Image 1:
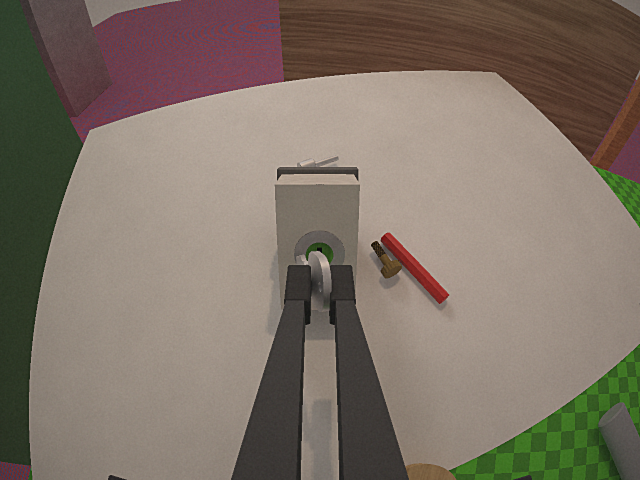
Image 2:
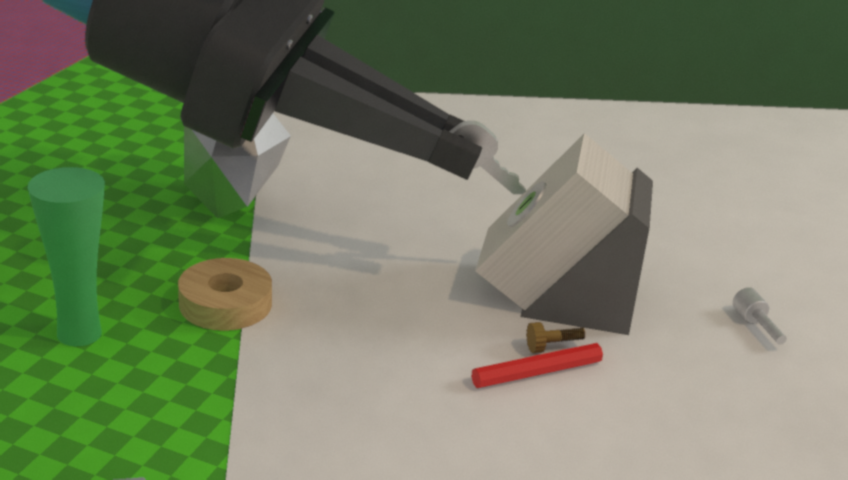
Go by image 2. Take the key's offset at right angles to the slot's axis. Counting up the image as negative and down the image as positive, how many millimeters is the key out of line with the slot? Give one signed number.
-4 mm

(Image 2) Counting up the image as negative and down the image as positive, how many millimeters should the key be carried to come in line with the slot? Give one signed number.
+4 mm

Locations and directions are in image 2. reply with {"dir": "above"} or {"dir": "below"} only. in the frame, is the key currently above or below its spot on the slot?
{"dir": "above"}

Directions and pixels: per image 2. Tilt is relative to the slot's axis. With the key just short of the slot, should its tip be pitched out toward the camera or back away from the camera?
Out toward the camera

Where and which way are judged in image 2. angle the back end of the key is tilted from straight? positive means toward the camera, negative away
+19°

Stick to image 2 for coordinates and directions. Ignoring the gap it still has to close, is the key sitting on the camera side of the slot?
No
